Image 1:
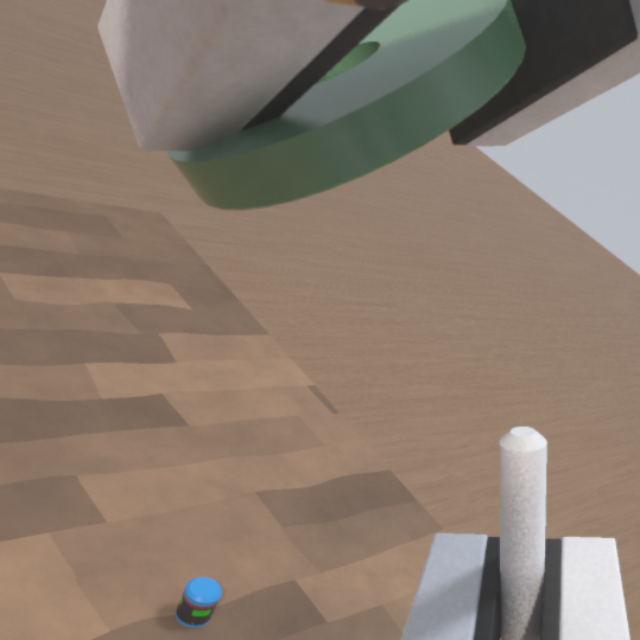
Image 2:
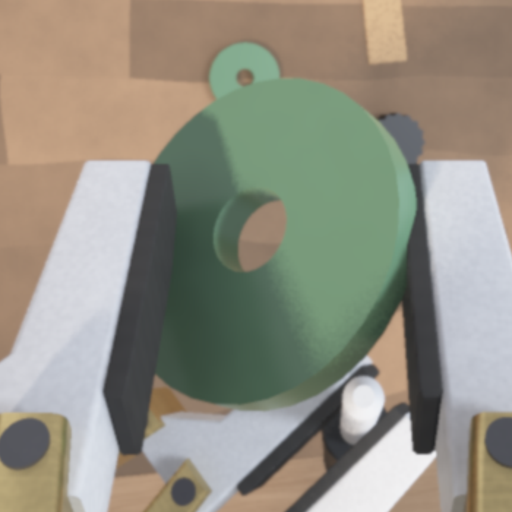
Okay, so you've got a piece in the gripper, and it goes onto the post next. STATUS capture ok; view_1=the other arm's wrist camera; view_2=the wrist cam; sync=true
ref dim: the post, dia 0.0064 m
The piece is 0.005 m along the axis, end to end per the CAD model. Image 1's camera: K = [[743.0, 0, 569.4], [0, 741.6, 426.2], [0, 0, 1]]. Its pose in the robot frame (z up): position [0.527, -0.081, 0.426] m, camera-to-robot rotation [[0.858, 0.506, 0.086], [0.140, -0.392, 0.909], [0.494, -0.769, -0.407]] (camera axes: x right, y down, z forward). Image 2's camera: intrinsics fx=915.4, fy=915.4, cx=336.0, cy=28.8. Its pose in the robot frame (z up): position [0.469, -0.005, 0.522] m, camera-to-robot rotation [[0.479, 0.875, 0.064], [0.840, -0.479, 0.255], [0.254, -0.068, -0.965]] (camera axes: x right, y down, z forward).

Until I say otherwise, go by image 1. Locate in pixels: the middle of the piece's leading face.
(361,112)

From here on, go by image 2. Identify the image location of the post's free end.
(363,396)

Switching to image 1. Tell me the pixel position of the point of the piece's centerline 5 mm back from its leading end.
(337,67)

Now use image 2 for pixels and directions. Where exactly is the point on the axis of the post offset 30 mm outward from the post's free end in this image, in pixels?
(371,366)

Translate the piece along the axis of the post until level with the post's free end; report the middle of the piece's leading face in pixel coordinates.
(286,307)

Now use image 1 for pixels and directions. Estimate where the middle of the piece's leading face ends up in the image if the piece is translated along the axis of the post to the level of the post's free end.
(384,429)

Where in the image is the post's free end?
(523,431)

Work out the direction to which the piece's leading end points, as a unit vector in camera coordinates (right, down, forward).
[0.32, 0.68, 0.66]

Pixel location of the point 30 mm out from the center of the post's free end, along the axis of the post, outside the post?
(524,198)

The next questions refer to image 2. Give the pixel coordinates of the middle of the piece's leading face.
(273,241)

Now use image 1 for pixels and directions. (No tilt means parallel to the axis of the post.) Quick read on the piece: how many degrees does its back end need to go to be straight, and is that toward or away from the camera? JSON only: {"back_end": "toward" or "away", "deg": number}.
{"back_end": "away", "deg": 18}

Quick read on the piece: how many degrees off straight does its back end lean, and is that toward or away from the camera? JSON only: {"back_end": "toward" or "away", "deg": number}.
{"back_end": "toward", "deg": 18}

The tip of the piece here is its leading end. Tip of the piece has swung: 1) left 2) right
2

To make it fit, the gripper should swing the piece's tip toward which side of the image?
Left

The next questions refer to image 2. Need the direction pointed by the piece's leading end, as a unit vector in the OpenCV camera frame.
[0.48, 0.46, 0.75]

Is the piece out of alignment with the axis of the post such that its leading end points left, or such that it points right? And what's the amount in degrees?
right, 29 degrees

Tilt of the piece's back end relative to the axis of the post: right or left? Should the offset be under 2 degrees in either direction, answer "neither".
left
